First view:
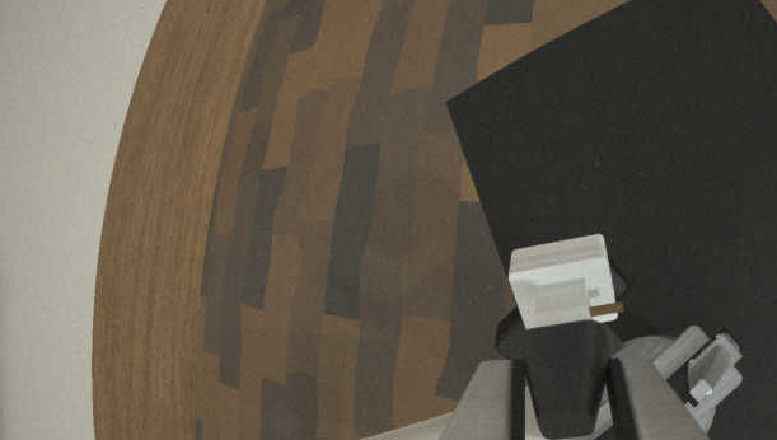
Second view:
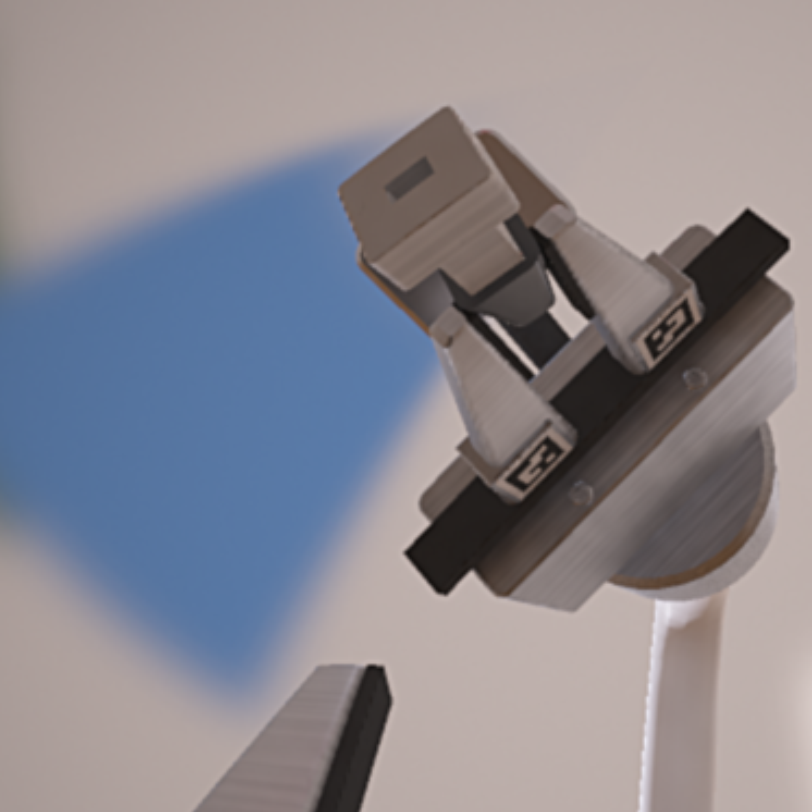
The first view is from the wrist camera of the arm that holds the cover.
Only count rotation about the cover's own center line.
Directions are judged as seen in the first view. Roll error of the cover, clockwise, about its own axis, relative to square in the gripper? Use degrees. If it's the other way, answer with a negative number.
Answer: -14.7
